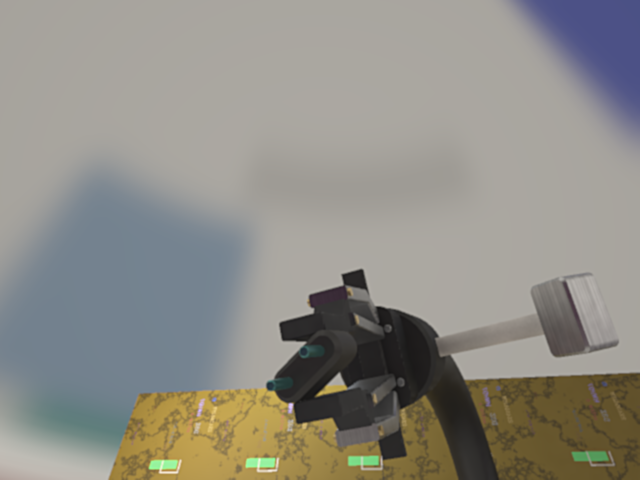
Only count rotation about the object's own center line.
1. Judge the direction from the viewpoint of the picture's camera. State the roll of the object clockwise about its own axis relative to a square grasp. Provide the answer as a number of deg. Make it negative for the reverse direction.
-30
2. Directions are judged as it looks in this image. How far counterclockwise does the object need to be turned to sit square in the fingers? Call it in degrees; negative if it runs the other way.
-30
